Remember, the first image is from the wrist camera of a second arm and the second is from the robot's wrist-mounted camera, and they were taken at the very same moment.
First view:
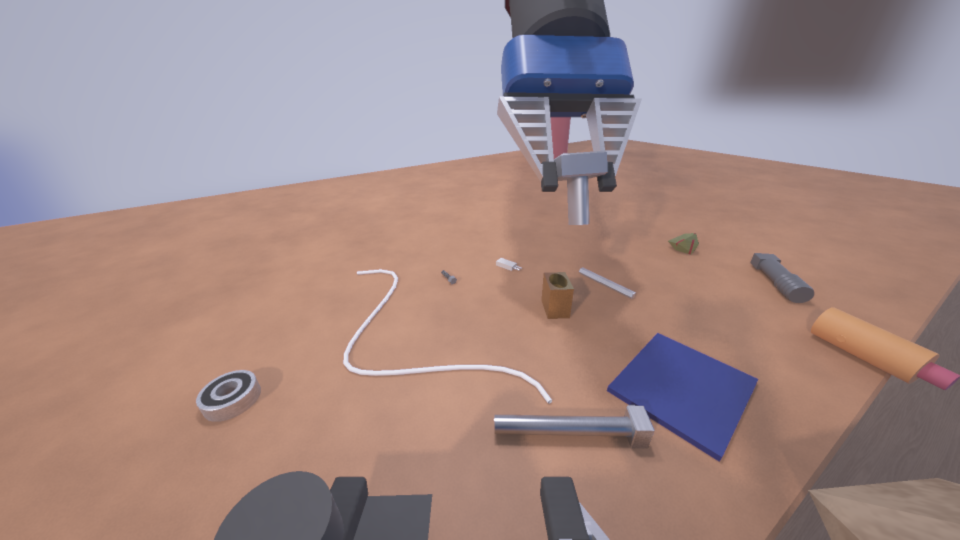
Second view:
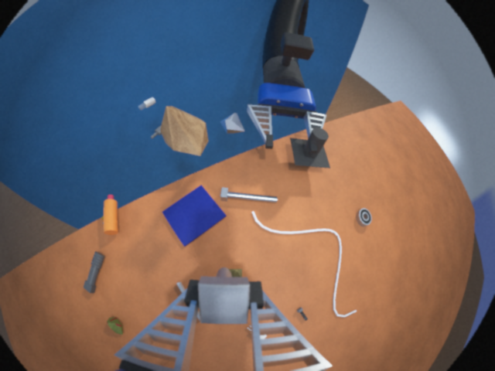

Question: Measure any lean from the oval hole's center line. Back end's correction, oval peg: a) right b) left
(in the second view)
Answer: b

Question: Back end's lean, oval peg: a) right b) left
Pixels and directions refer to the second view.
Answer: a

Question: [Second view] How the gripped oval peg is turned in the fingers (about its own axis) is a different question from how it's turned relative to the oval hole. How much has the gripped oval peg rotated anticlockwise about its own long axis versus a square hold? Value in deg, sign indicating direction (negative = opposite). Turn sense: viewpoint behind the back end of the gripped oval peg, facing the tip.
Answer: -1
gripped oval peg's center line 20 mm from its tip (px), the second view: [223, 289]
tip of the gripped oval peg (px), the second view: [223, 278]

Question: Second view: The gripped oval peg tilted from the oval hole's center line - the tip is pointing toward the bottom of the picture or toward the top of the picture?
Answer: up
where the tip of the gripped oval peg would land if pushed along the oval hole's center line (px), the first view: [571, 282]
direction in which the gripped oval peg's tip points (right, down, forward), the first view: [0.08, 0.98, 0.16]
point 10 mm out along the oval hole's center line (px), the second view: [234, 280]
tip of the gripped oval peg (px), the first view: [578, 224]
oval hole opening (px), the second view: [233, 280]
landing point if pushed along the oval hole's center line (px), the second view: [225, 277]
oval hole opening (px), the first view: [558, 280]
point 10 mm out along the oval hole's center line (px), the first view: [559, 268]
